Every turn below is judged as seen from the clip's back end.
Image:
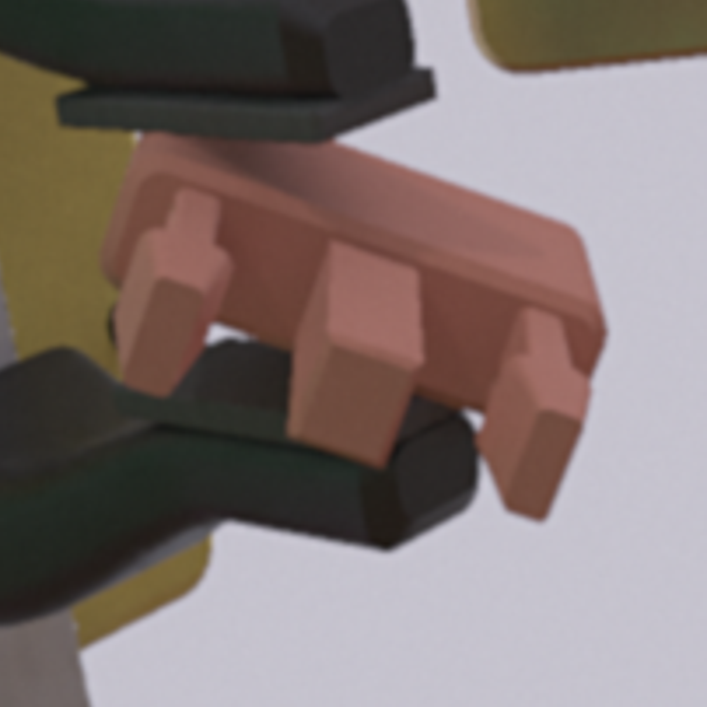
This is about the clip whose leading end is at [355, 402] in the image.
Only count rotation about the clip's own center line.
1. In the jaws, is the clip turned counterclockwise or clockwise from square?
Counterclockwise
